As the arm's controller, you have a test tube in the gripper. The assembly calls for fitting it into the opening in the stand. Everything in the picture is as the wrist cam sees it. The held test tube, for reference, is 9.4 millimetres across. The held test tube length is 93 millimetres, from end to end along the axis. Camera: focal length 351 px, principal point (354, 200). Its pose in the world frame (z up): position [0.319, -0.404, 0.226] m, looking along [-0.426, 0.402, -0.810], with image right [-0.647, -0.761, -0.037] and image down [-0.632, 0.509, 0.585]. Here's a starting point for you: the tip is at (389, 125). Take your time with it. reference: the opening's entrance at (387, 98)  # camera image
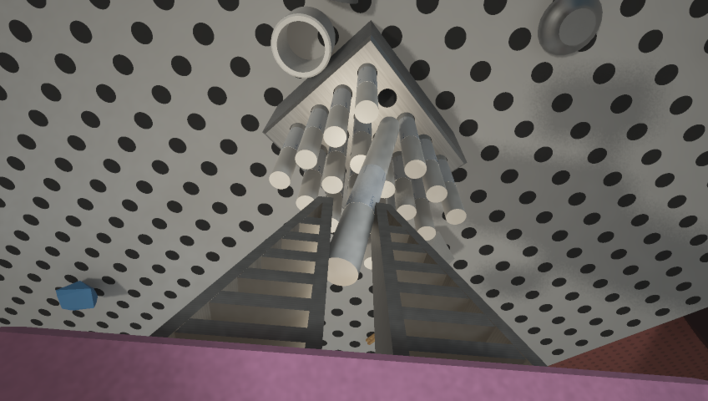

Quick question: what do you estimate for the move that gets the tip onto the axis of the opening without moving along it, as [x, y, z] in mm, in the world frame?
[1.0, -0.9, 0.0]
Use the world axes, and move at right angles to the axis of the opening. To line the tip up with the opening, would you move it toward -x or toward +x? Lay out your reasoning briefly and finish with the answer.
Move to the right ≈ 0.2 mm, along [-0.51, -0.86, 0.00]
Move further from the camera ≈ -1.3 mm, along [-0.86, 0.51, 0.00]
x: 0.2 × -0.51 + -1.3 × -0.86 = 1.0 mm
=> +x
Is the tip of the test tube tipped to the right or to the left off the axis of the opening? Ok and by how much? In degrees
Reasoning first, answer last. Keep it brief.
Tip at (389, 125)
50 mm back along its center line: (370, 181)
If it were straight, that would be at (396, 186)
The difference has a component of 25.1 px to the left
At about 2.95 px/mm, that's 25.1 / 2.95 = 8.5 mm
Its tail end leans asin(8.5 / 50) = 10° that way, so its tip points to the right
=> right, 10 deg
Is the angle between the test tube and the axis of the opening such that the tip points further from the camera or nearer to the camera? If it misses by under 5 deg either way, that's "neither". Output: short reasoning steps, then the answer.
Tip at (389, 125)
50 mm back along its center line: (370, 181)
If it were straight, that would be at (396, 186)
The difference has a component of 6.7 px nearer to the camera
At about 2.47 px/mm, that's 6.7 / 2.47 = 2.7 mm
Its tail end leans asin(2.7 / 50) = 3° that way, so its tip points further from the camera
=> neither
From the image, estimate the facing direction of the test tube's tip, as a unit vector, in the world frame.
[-0.13, -0.12, -0.98]
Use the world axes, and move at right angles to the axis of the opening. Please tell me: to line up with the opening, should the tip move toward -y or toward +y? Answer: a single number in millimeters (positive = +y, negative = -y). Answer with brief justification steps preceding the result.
Move to the right ≈ 0.2 mm, along [-0.51, -0.86, 0.00]
Move further from the camera ≈ -1.3 mm, along [-0.86, 0.51, 0.00]
y: 0.2 × -0.86 + -1.3 × 0.51 = -0.8 mm
=> -0.8
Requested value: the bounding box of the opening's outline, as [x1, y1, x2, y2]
[377, 88, 396, 107]
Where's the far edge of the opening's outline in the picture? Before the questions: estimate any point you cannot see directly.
(388, 107)
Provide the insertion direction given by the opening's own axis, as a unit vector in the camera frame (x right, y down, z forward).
[0.04, -0.58, 0.81]
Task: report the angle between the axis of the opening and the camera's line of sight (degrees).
20 deg
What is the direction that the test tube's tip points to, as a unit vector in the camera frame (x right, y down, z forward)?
[0.21, -0.55, 0.81]
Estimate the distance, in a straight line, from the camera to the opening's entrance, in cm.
19.4 cm
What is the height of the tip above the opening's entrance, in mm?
31.9 mm
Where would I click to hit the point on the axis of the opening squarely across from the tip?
(390, 122)
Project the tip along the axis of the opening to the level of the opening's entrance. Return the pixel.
(387, 100)
